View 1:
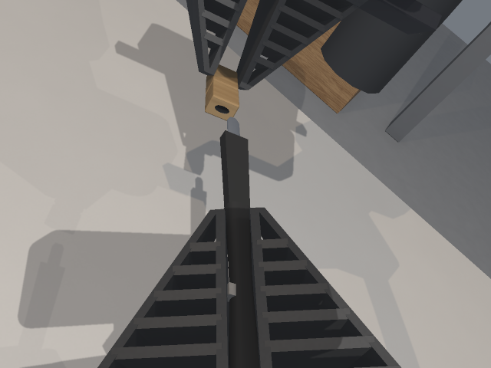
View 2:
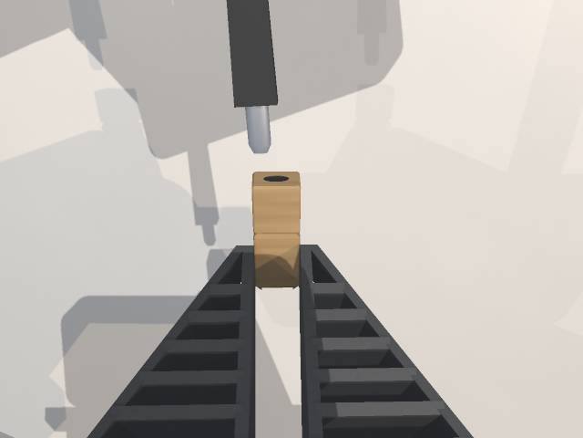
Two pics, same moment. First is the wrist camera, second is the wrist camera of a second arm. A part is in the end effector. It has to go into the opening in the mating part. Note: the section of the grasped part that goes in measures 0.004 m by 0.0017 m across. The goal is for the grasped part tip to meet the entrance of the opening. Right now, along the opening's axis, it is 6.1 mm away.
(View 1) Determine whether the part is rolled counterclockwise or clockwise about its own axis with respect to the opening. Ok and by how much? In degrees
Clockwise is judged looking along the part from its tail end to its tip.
2° clockwise
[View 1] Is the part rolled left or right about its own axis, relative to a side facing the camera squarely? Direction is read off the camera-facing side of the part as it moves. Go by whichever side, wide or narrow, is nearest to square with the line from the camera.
Right
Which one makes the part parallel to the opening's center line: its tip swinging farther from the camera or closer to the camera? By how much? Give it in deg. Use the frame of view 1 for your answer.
7° farther
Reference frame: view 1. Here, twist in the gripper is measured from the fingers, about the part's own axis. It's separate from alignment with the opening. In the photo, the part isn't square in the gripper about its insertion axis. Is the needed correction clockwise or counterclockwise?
Counterclockwise
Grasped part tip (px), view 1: (233, 118)
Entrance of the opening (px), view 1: (222, 109)
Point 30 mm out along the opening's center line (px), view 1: (222, 169)
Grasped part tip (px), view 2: (260, 152)
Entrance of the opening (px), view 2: (276, 178)
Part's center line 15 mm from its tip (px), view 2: (253, 67)
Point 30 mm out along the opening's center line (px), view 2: (274, 10)
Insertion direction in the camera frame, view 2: [0.00, 0.86, 0.52]
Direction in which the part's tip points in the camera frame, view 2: [0.06, 0.90, 0.42]
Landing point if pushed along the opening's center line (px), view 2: (261, 183)
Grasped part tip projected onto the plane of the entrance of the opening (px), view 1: (232, 108)
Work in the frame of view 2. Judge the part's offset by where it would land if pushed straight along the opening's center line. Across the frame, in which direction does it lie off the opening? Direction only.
left
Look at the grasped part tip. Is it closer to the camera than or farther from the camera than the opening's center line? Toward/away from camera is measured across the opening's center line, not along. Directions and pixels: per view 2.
Closer
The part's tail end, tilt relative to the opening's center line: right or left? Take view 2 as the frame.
Left
